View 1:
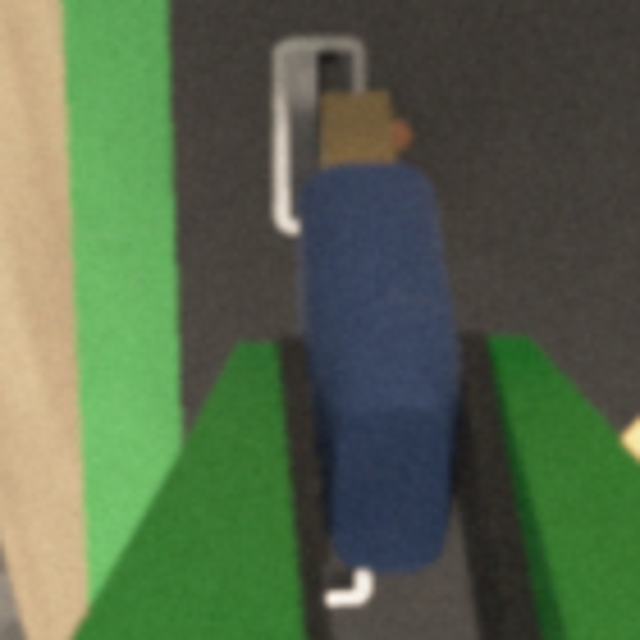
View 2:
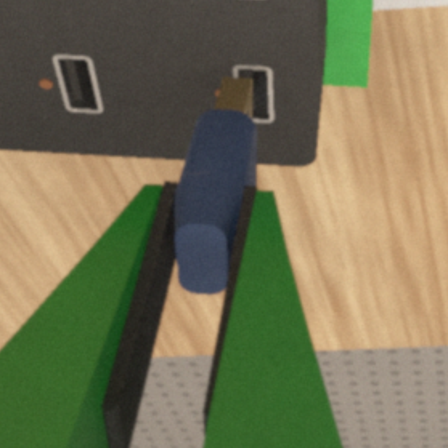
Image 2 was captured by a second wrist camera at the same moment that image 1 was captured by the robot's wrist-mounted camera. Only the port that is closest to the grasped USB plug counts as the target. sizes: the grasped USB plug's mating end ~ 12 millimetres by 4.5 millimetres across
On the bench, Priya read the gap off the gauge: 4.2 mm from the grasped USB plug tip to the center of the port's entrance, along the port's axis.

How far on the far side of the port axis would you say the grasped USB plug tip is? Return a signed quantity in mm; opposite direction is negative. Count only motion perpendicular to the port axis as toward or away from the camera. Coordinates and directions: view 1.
1.5

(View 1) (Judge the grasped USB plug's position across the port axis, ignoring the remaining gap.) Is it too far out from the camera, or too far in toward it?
Too far out from the camera, 1.5 mm.

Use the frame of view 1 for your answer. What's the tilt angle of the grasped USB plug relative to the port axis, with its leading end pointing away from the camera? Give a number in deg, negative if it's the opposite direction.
-15

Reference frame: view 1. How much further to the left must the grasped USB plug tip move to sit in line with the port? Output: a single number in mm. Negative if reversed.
1.8
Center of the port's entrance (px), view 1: [320, 136]
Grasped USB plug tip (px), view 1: [353, 168]
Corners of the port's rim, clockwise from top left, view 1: [284, 49], [353, 48], [355, 220], [287, 222]
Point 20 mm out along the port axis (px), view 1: [335, 221]
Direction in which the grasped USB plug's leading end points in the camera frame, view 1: [-0.05, -0.59, 0.81]
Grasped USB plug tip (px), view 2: [238, 108]
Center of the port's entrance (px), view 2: [253, 94]
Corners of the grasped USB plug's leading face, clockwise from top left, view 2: [222, 75], [251, 77], [252, 140], [224, 139]
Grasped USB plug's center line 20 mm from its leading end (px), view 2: [219, 186]
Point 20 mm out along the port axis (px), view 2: [239, 194]
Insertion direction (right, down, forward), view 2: [0.03, -0.76, 0.65]
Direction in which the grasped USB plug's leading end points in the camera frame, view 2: [0.02, -0.55, 0.83]
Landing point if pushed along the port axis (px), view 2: [241, 89]
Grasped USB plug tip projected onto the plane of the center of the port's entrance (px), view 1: [349, 151]
